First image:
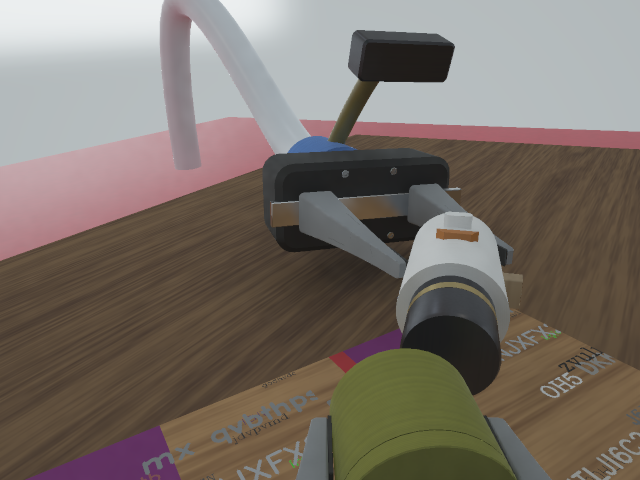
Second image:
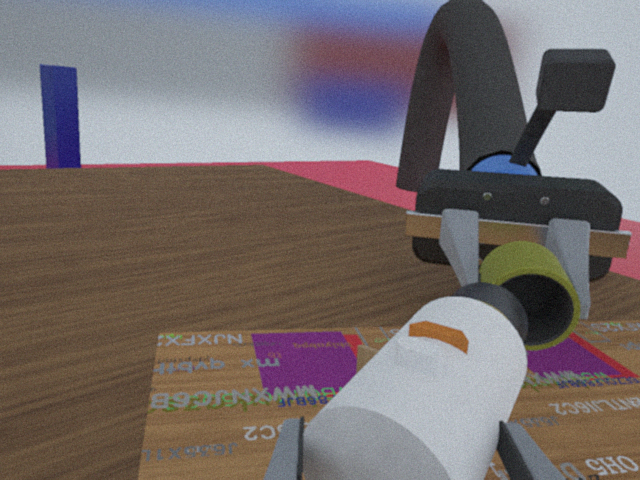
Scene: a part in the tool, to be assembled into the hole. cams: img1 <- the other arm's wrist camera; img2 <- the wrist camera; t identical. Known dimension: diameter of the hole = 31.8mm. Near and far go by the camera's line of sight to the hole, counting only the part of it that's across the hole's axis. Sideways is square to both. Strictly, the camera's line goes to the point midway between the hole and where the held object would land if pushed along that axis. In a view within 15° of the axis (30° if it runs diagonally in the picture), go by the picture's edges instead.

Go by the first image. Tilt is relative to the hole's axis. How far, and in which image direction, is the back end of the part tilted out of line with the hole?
16° to the right
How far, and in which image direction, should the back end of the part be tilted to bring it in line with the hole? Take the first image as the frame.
16° to the left
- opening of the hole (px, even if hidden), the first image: (399, 409)
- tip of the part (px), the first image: (449, 358)
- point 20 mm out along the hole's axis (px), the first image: (387, 368)
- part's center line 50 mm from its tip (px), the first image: (452, 293)
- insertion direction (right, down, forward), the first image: [0.04, 0.32, -0.95]
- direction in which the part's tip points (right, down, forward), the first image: [-0.27, 0.31, -0.91]
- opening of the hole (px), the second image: (530, 310)
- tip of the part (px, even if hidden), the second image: (486, 318)
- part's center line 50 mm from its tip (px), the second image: (445, 380)
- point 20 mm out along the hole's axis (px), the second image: (537, 332)
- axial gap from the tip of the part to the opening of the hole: 19.7 mm
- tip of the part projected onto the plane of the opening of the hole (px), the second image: (483, 297)
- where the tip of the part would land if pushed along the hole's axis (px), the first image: (469, 397)
